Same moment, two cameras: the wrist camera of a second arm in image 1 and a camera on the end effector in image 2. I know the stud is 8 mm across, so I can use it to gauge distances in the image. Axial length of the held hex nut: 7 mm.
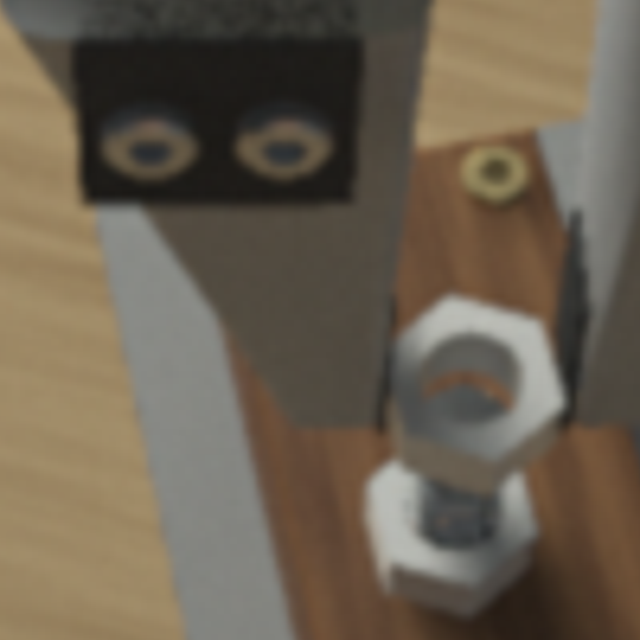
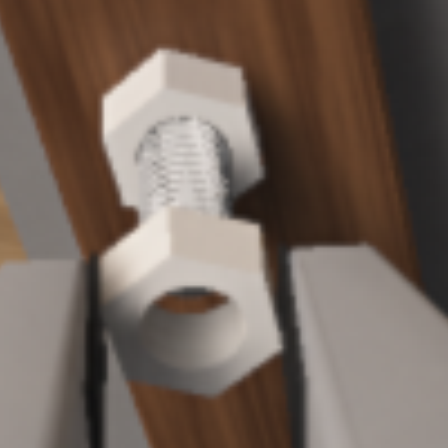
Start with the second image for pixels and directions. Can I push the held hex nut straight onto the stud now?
Yes. It's lined up and straight, so guide it straight on.

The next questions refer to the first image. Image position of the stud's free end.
[465, 425]

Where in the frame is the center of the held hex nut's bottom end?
[467, 416]

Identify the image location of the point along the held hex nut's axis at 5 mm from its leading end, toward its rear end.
[471, 388]

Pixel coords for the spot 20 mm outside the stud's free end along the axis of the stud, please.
[483, 306]

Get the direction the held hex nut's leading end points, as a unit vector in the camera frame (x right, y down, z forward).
[0.01, 0.55, 0.83]

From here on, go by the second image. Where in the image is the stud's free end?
[189, 262]

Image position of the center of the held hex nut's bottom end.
[190, 274]

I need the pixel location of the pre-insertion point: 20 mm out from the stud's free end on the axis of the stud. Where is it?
[197, 431]

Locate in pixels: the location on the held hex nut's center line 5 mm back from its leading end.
[192, 314]

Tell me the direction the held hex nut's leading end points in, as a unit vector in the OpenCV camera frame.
[-0.08, -0.63, 0.77]

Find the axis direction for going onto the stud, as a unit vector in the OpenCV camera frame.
[-0.09, -0.63, 0.77]

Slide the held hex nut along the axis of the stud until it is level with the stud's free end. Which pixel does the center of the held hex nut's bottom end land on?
[189, 262]

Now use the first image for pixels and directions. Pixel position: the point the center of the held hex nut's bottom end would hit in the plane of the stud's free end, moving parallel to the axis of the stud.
[465, 425]

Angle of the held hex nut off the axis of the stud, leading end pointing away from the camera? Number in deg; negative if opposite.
0

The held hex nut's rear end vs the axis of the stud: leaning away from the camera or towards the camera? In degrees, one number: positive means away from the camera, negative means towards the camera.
0
